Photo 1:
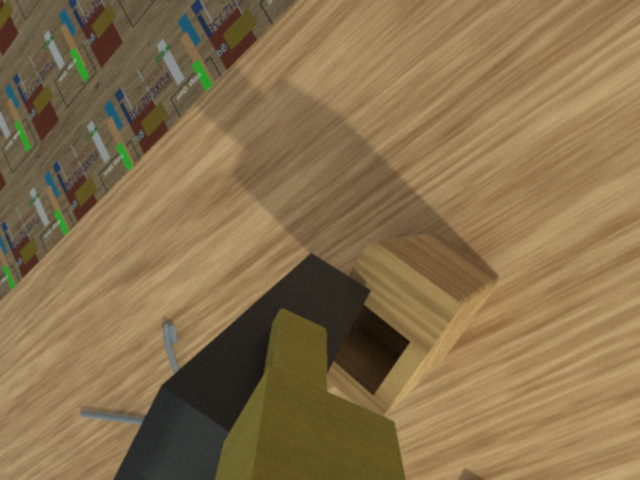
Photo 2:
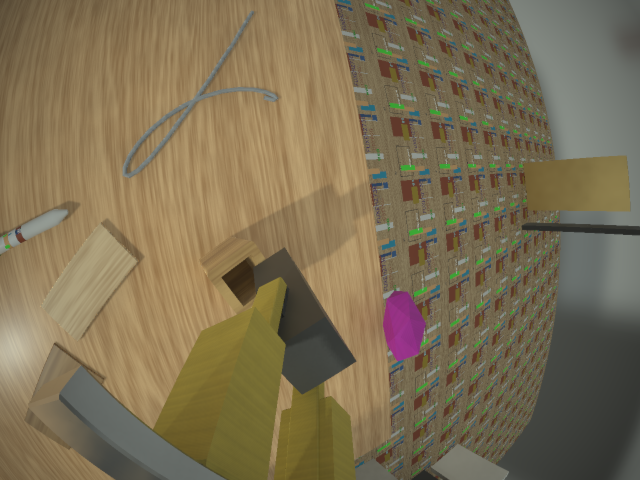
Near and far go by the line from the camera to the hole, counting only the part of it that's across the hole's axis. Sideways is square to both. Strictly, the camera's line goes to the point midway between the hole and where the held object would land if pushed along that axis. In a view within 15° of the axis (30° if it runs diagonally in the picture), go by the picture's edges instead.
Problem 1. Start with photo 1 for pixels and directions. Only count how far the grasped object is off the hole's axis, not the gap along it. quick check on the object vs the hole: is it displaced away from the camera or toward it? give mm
away from the camera, 3.7 mm

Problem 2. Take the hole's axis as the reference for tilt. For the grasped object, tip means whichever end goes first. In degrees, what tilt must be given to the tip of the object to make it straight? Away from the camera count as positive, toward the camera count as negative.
-8°

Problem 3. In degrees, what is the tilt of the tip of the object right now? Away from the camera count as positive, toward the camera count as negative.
+8°

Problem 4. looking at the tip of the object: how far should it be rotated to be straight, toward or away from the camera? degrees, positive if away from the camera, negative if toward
-8°

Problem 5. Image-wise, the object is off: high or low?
High

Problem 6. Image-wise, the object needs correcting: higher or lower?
Lower

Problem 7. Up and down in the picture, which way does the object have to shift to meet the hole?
Down

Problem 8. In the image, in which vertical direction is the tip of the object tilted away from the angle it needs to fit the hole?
Up
